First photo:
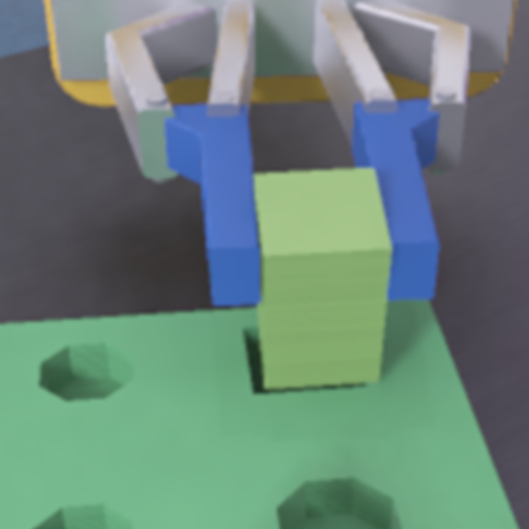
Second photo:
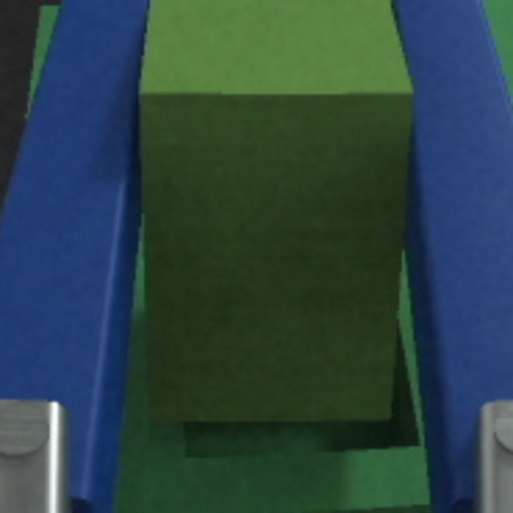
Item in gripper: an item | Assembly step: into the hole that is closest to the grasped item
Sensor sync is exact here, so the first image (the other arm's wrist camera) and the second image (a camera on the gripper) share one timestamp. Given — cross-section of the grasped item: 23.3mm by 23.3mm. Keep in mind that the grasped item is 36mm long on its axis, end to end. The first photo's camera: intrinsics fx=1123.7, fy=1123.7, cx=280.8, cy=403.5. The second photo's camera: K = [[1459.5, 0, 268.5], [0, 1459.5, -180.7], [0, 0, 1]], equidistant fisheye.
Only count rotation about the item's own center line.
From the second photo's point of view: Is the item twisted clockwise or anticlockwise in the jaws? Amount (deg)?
anticlockwise, 2°
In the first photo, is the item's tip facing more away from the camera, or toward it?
away
